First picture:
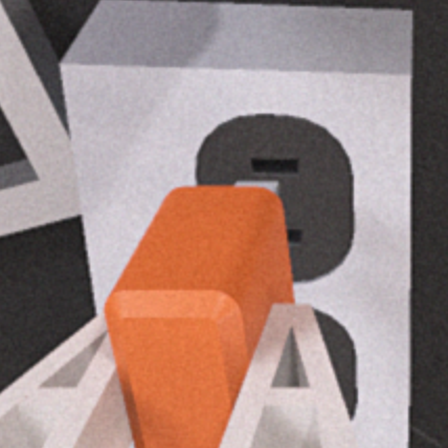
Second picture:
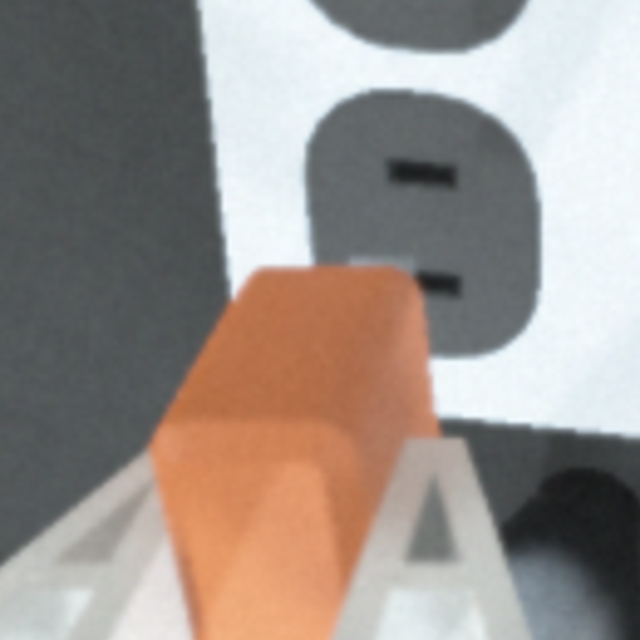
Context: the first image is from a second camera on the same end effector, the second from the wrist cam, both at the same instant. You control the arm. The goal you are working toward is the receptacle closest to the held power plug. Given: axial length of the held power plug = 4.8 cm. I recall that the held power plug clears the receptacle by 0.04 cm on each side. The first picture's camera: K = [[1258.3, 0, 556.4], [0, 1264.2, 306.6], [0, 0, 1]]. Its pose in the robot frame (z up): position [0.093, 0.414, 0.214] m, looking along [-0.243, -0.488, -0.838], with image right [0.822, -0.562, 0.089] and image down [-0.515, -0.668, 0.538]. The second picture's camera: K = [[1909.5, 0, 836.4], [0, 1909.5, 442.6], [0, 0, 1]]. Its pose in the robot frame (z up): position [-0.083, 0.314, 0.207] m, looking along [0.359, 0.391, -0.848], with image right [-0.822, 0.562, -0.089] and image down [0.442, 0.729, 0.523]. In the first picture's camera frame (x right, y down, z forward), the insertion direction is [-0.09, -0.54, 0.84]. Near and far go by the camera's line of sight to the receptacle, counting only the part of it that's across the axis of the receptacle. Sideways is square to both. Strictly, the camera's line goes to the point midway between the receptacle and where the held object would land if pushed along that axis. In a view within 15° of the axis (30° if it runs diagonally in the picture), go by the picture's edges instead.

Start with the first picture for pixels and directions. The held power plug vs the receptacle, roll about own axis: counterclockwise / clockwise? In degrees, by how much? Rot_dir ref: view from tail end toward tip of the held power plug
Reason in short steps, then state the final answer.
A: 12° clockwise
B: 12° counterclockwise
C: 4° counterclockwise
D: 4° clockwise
Across its tip, its midline runs from (243, 223) to (284, 223)
Matched to the receptacle, that would run from (242, 221) to (284, 224)
So it's rolled about 4° counterclockwise
Answer: C
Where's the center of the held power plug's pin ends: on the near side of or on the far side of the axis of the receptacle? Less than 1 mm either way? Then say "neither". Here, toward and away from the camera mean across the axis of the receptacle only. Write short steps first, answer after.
The first picture: tip at (263, 223), receptacle at (276, 203)
The second picture: tip at (392, 319), receptacle at (423, 229)
Let g be the gap along the axis, d the offset away from the first picture's camera, and s the offset to the right in the first picture
s ≈ -1.2 mm
In the first picture it looks 3.4 mm out along the axis: 0.48 g + 0.88 d + 0.01 s = 3.4
In the second picture it looks 9.3 mm out along the axis: 0.51 g - 0.82 d + 0.26 s = 9.3
Solving: g = 13.4 mm, d = -3.4 mm
Answer: Near side
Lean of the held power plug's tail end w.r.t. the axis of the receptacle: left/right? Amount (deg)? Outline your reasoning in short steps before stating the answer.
Tip at (263, 223)
30 mm back along its center line: (218, 332)
If it were straight, that would be at (239, 333)
The difference has a component of 20.5 px left
At about 7.82 px/mm, that's 20.5 / 7.82 = 2.6 mm
Its tail end leans asin(2.6 / 30) = 5° that way, so its tip points right
Answer: 5° left
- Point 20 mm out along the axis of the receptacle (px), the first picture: (263, 266)
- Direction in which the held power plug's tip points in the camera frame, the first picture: [0.00, -0.53, 0.85]
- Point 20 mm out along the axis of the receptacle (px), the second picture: (366, 318)
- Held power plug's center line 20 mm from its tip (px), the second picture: (349, 424)
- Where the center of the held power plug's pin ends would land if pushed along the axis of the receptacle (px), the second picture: (428, 261)
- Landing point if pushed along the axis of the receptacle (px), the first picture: (272, 182)
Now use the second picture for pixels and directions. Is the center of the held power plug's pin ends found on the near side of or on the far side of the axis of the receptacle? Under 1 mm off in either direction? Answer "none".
Far side
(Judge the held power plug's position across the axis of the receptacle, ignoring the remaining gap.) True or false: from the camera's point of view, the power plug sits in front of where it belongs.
False
